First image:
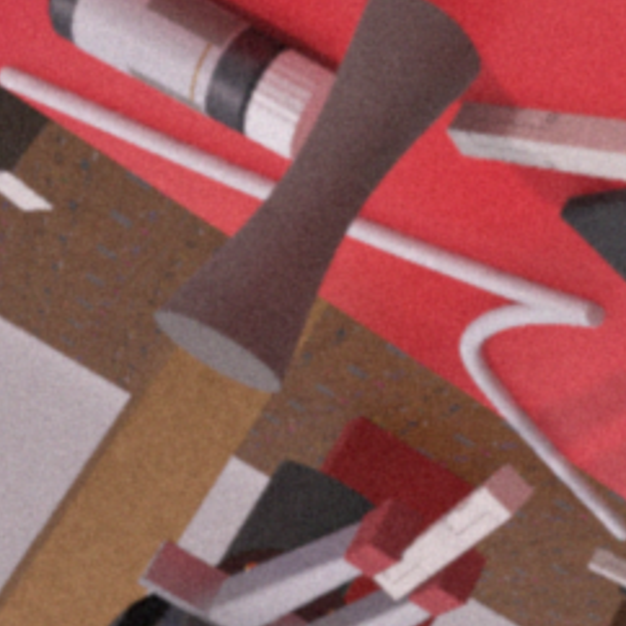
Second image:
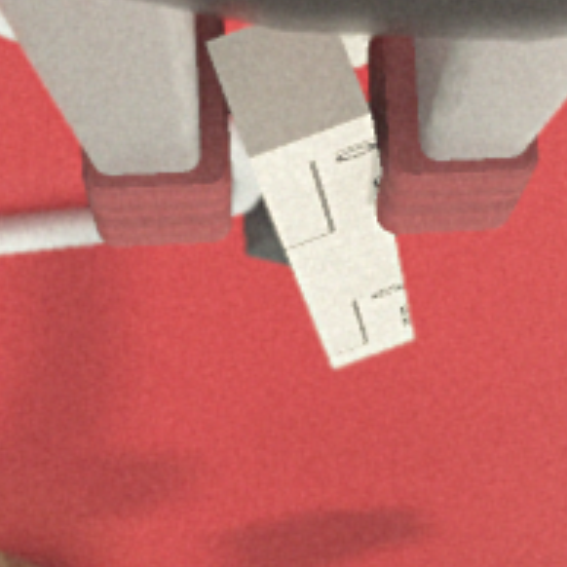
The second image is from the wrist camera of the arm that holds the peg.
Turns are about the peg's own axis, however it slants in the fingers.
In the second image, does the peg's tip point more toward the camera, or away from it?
away

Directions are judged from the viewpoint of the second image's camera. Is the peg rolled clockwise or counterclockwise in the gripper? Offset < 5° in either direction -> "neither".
counterclockwise
